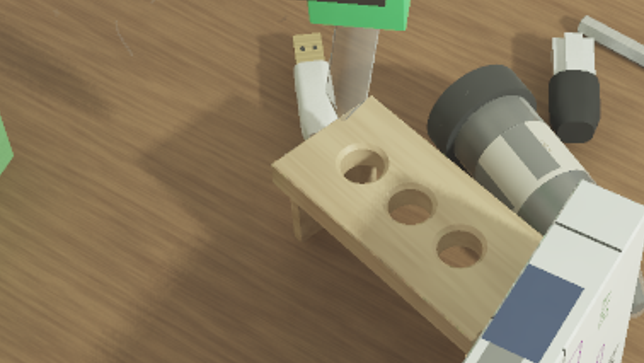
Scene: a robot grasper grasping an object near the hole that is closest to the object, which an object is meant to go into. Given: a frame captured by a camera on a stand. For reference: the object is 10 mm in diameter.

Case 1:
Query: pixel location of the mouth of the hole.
x=362, y=163
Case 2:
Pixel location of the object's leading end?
x=342, y=116
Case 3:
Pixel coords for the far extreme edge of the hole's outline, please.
x=361, y=146
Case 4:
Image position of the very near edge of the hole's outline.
x=363, y=180
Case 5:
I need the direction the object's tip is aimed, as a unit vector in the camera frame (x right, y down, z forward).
[-0.16, 0.57, 0.81]
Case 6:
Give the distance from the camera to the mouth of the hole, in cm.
40.0 cm
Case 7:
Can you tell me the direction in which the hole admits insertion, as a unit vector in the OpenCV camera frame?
[-0.02, 0.56, 0.83]
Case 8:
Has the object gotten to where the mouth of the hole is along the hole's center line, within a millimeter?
no
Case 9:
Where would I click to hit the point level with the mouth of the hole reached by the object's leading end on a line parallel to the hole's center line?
x=346, y=170
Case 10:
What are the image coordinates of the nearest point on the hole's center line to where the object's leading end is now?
x=359, y=110
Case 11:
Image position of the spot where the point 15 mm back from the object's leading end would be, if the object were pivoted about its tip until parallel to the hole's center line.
x=340, y=74
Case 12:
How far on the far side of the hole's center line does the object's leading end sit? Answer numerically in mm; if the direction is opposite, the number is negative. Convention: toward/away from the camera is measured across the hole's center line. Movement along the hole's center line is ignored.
-1.9
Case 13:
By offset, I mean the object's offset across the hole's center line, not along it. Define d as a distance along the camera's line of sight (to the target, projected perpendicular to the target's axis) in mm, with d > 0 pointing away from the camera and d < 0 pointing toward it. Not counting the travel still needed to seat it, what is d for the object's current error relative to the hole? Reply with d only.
-1.9
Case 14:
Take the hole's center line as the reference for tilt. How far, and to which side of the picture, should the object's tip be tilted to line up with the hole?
8° to the right
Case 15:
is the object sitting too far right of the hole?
no
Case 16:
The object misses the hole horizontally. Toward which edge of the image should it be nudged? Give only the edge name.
right
